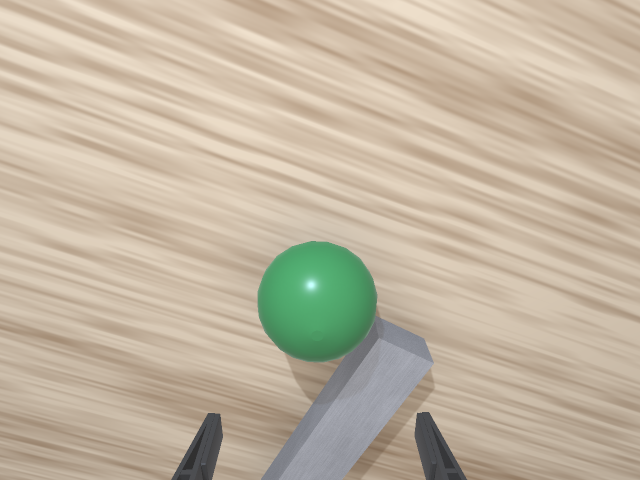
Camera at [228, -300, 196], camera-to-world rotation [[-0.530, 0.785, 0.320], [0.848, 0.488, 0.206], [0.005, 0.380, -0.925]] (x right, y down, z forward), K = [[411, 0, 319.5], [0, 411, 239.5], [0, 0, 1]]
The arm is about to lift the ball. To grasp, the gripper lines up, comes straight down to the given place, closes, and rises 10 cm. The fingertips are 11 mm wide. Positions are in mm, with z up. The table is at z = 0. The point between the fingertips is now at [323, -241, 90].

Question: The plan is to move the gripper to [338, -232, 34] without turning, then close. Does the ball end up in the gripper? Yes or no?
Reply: No

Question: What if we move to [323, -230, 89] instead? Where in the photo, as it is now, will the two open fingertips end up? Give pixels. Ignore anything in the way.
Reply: [251, 436] and [440, 435]
